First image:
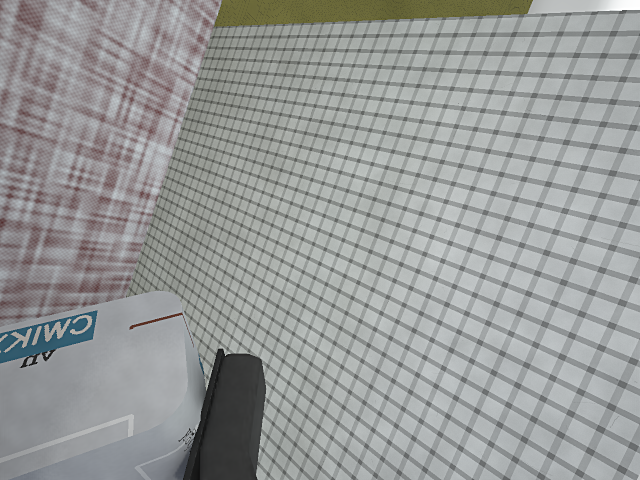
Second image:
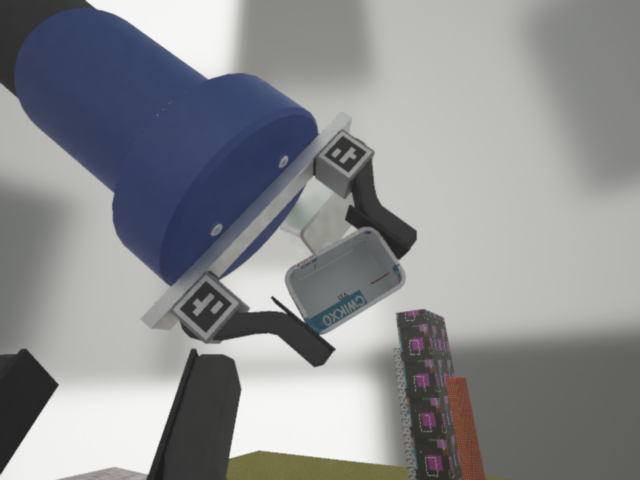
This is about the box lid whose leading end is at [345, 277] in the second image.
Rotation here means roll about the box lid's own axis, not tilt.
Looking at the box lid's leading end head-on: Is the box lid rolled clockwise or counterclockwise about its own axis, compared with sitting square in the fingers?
Clockwise
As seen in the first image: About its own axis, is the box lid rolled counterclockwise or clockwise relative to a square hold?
Counterclockwise
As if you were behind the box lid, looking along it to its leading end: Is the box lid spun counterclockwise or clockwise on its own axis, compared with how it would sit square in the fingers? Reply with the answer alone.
Counterclockwise
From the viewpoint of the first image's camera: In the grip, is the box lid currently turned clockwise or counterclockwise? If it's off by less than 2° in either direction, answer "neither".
Counterclockwise
